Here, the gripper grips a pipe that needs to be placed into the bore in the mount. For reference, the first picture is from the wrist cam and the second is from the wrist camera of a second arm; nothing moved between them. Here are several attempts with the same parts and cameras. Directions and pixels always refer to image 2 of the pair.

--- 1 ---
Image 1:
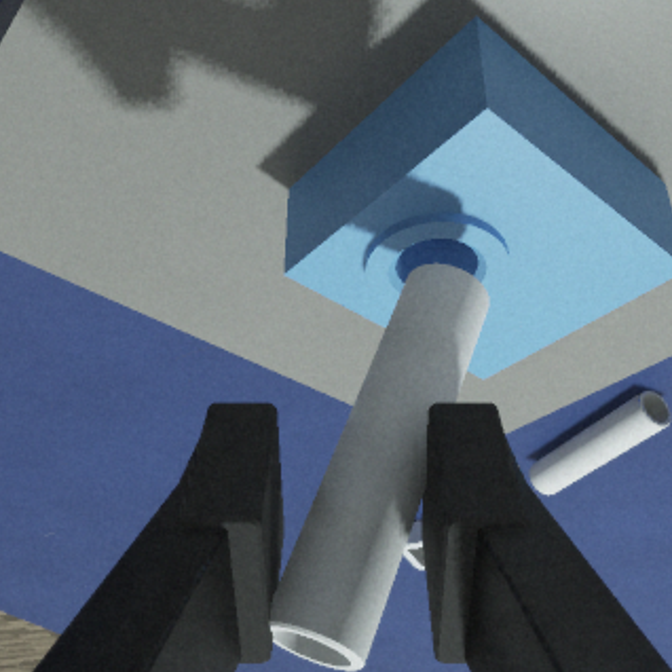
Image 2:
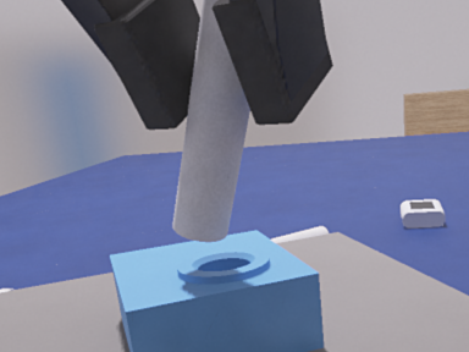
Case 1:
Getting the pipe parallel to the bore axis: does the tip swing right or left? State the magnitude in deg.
15 degrees right
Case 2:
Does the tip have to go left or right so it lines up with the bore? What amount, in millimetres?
5.4 mm right
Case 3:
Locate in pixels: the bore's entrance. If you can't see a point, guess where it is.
(223, 261)
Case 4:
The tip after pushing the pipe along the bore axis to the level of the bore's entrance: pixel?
(205, 269)
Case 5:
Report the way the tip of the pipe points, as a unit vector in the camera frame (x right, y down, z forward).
[-0.22, 0.86, 0.46]

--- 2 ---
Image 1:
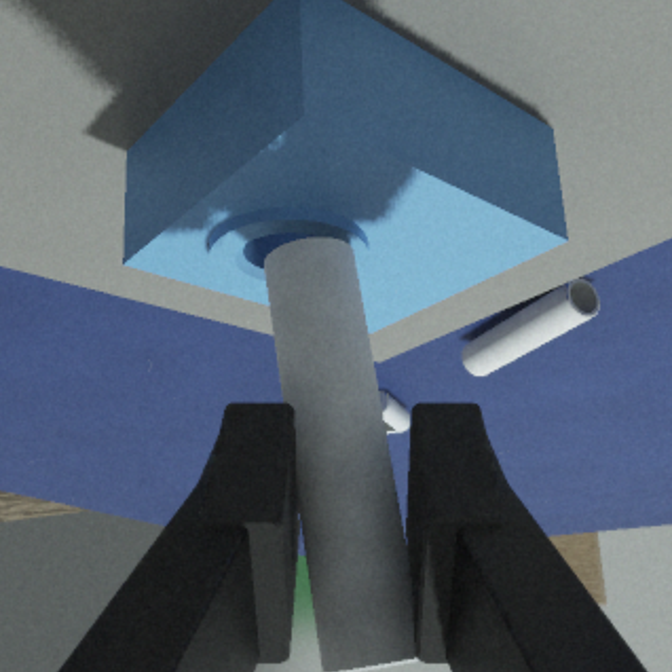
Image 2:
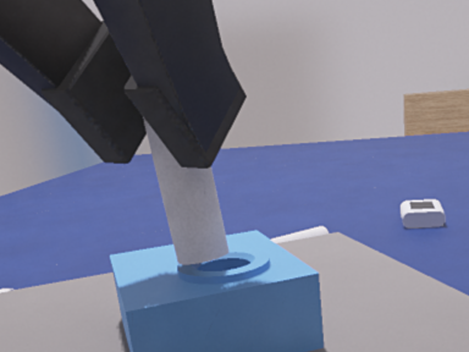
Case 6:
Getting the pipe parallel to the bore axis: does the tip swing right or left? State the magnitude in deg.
5 degrees left
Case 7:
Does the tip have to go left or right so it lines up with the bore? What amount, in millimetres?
5.6 mm right
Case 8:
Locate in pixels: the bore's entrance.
(223, 261)
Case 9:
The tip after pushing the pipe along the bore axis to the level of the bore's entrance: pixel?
(204, 265)
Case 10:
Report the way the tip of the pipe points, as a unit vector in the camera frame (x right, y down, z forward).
[0.17, 0.95, 0.26]

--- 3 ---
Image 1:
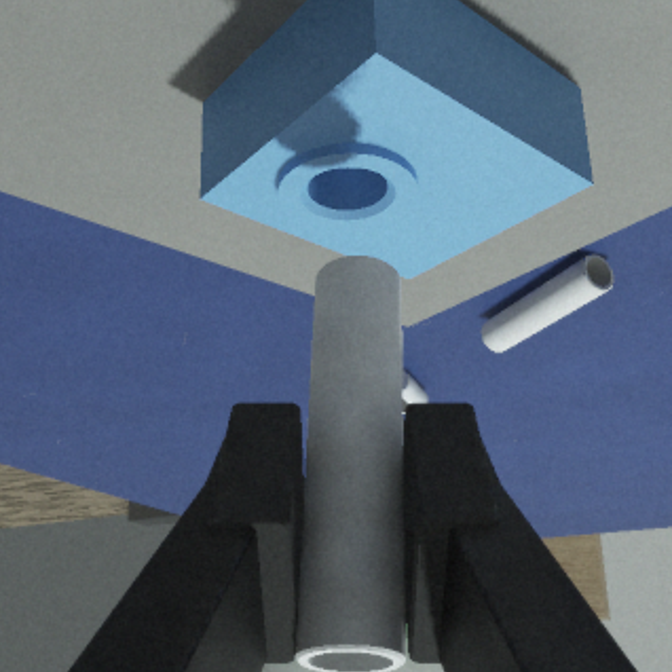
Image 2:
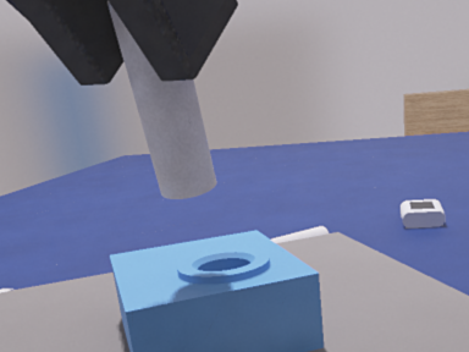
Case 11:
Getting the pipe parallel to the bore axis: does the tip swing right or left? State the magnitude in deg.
6 degrees left
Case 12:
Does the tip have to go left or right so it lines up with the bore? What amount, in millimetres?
6.9 mm right
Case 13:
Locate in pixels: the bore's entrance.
(223, 261)
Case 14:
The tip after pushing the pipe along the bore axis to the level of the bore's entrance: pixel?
(200, 271)
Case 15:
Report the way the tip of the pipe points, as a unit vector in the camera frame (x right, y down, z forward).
[0.14, 0.85, 0.51]

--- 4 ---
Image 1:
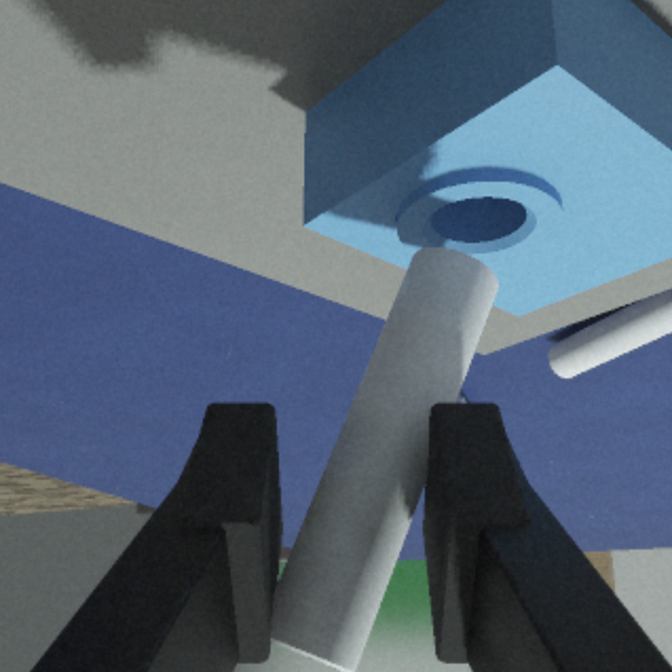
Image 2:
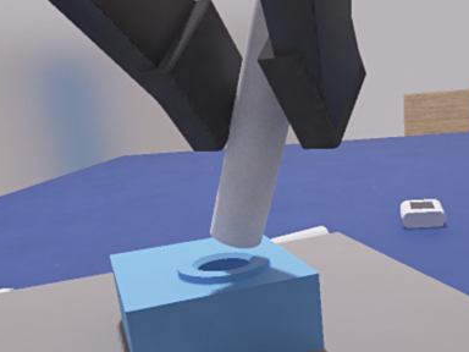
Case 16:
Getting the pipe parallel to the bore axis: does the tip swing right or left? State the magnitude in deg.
17 degrees right
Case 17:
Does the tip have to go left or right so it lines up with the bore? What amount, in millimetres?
4.6 mm left
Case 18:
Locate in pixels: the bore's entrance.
(223, 261)
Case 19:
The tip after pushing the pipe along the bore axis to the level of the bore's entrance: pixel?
(239, 260)
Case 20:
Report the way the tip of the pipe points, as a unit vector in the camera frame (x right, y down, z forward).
[-0.24, 0.85, 0.48]

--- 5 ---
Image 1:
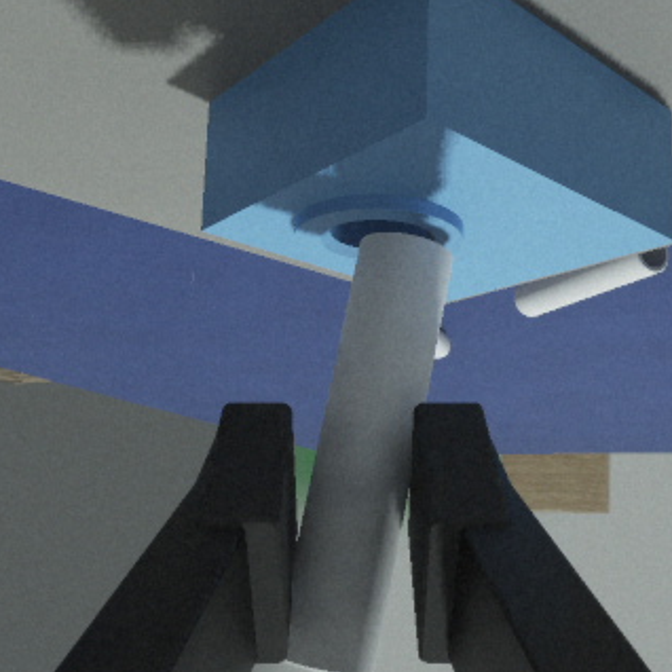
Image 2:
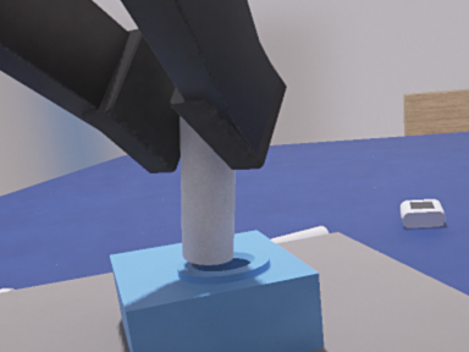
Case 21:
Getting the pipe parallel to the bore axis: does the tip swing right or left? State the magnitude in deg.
7 degrees right
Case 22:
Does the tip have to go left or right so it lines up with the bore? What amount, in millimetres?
4.3 mm right
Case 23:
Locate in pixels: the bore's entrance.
(223, 261)
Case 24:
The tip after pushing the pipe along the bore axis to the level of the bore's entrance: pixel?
(208, 261)
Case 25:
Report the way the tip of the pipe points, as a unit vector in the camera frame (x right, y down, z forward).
[-0.06, 0.92, 0.40]
